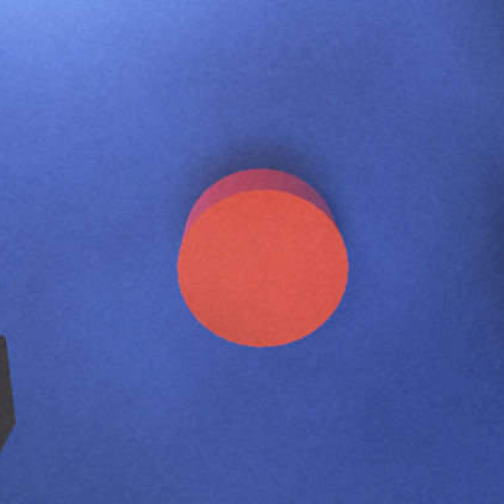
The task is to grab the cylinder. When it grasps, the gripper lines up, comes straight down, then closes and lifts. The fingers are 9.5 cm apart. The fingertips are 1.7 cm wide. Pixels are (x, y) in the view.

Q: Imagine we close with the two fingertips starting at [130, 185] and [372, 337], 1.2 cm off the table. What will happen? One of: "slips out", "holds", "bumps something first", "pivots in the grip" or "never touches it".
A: holds
